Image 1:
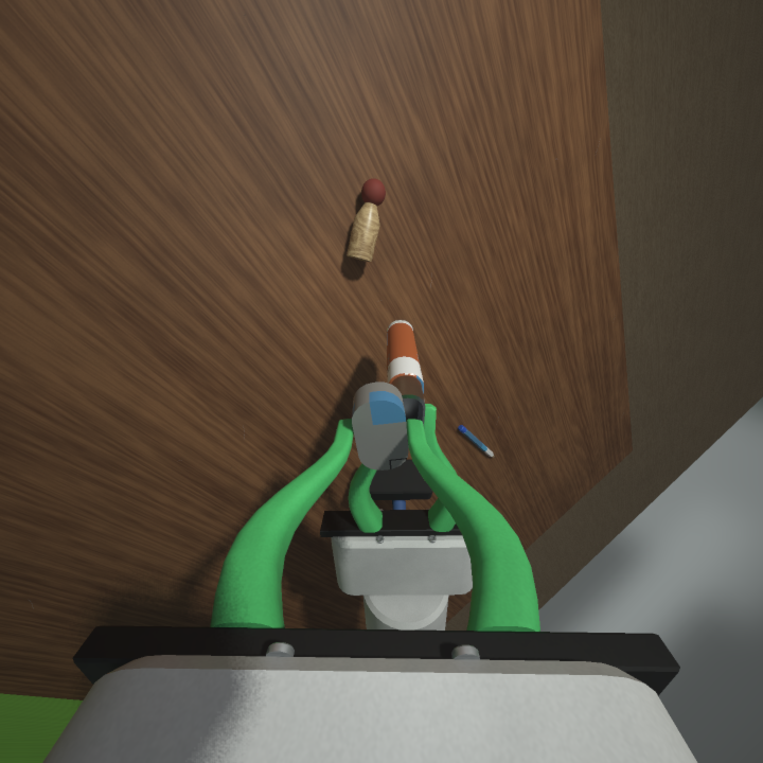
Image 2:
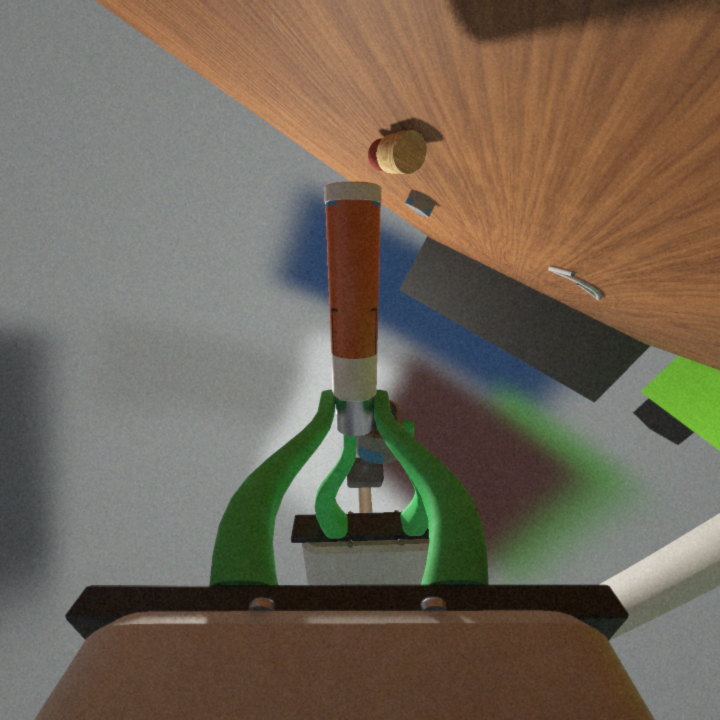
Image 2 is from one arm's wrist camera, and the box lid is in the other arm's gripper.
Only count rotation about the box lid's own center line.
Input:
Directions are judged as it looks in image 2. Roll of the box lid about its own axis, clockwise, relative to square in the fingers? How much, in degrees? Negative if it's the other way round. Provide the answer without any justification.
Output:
6
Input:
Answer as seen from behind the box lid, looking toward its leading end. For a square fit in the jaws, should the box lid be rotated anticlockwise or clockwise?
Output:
Clockwise
